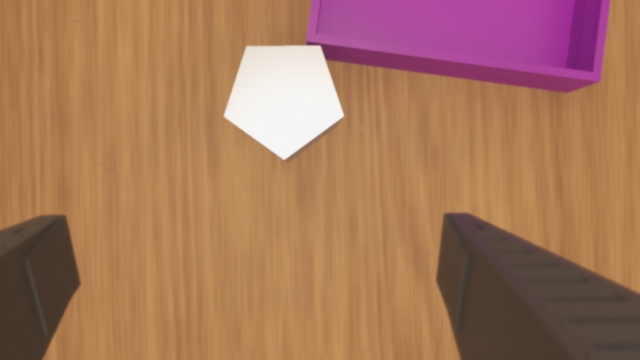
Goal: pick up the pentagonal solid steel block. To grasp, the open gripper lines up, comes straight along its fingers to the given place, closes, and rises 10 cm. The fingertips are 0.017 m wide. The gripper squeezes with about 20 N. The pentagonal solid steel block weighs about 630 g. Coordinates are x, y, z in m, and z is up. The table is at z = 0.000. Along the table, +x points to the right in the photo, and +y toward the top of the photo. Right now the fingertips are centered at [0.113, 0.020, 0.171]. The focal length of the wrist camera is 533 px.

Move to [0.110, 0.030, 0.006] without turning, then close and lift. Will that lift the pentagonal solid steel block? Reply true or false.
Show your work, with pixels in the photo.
Open fingertips: [208, 191] and [354, 191]
Their height above the table: 0.006 m
Way in: clear.
Between the pads: nothing. They close 0.009 m to the side of it.
Answer: false

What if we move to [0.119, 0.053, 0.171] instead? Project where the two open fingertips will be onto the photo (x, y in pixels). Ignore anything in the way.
[105, 89] and [469, 89]

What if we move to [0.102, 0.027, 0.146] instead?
[74, 211] and [372, 209]

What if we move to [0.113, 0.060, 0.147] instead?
[116, 79] and [415, 80]

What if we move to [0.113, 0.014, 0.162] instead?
[91, 276] and [429, 274]
